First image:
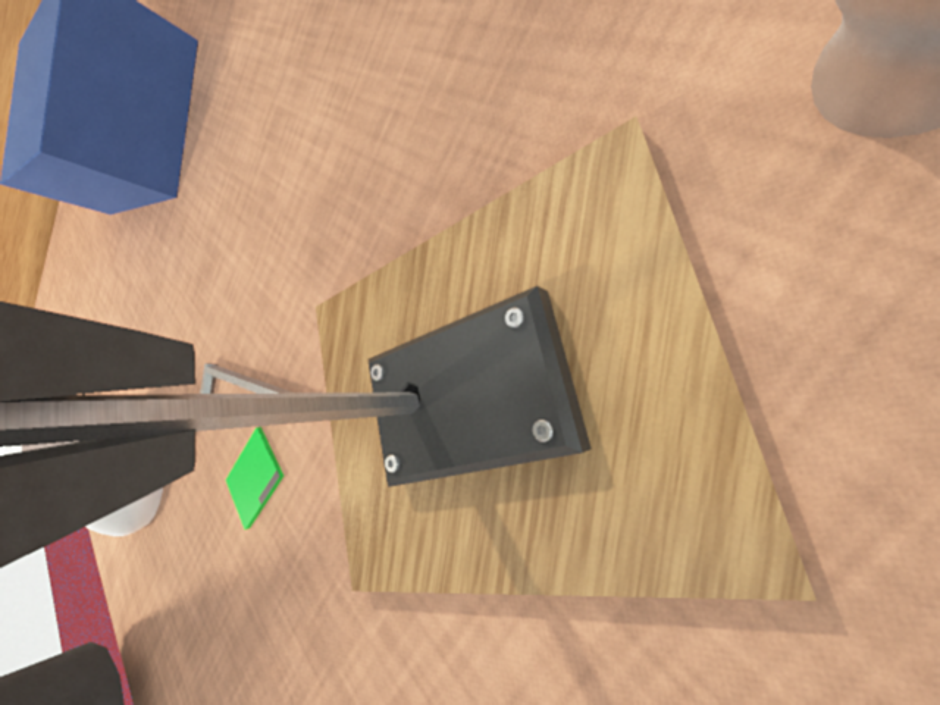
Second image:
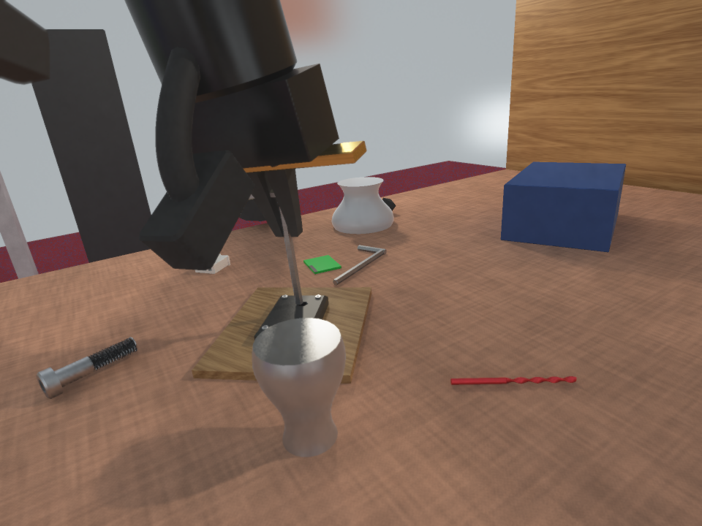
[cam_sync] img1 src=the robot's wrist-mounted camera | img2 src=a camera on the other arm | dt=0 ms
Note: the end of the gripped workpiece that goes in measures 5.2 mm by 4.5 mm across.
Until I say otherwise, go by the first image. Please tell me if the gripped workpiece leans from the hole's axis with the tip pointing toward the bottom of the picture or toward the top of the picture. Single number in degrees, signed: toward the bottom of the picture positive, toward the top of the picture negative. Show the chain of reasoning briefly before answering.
Tip at [411, 402]
50 mm back along its center line: [169, 413]
If it were straight, that would be at [157, 414]
The difference has a component of 0.6 px toward the top of the picture
At about 7.73 px/mm, that's 0.6 / 7.73 = 0.1 mm
Its rear end leans asin(0.1 / 50) = 0° that way
Final answer: 0
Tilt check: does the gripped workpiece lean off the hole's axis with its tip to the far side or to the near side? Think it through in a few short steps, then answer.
If it were straight, the gripped workpiece would be seen about 42° from end-on
It's seen about 38° from end-on
Its rear end leans 42 - 38 = 4° to the near side, so its tip points to the far side
Final answer: Far side
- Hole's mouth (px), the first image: [409, 395]
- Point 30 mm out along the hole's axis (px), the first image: [295, 398]
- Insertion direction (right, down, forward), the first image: [0.56, 0.07, 0.83]
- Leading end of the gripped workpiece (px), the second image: [299, 303]
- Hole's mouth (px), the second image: [302, 303]
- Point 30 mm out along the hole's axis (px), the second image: [297, 261]
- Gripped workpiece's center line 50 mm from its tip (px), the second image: [287, 232]
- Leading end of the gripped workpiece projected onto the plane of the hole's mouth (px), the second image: [299, 304]
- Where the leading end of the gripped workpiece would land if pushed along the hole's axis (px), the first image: [414, 402]
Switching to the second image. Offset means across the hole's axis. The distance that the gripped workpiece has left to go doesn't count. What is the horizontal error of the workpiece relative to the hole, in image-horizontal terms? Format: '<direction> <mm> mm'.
left 2.2 mm
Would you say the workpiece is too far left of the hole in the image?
Yes
